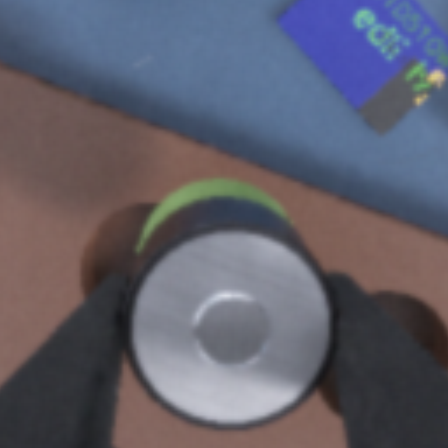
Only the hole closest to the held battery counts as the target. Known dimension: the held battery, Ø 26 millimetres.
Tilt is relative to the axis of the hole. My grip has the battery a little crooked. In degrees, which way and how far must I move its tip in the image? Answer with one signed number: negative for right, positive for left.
-2°

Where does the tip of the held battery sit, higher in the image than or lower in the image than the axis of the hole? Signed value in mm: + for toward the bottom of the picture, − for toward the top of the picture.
-6.6

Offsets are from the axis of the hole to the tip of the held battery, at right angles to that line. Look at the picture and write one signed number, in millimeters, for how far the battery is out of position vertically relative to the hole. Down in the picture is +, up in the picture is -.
-6.6 mm

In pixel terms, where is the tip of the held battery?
(219, 258)

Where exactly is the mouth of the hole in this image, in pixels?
(152, 274)

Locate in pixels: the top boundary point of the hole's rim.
(152, 202)

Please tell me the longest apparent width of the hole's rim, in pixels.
146

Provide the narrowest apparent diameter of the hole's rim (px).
142

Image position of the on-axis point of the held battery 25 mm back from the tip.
(224, 288)

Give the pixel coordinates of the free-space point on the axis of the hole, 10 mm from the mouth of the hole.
(149, 282)

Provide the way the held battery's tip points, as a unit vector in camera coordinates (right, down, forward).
[-0.03, 0.04, 1.00]

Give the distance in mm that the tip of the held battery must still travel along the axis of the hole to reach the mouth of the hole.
Can't tell exactly from nearly end-on: probably 7 to 30 mm. A look from the side would help.

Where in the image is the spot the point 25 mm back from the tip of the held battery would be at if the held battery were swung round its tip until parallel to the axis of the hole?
(218, 281)

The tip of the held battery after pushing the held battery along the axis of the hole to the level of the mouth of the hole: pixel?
(219, 239)
